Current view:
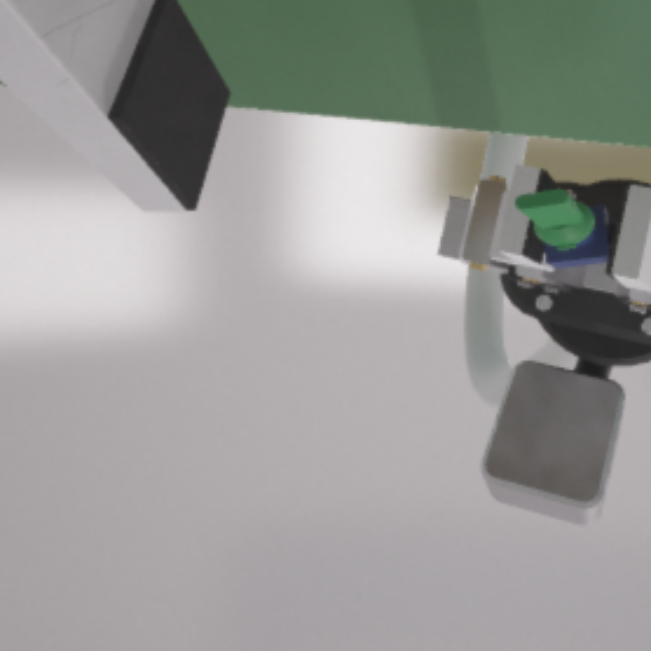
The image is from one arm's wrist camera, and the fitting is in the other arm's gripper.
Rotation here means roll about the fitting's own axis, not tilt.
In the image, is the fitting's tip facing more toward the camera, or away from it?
toward
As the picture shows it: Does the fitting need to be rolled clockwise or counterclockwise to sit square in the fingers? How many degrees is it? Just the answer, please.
clockwise, 19°
